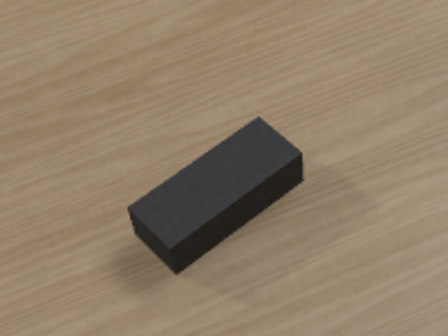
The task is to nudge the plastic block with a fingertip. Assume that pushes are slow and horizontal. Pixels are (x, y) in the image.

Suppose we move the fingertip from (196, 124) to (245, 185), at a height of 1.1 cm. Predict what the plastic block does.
It slides, and turns clockwise by about 30° (seen from above).
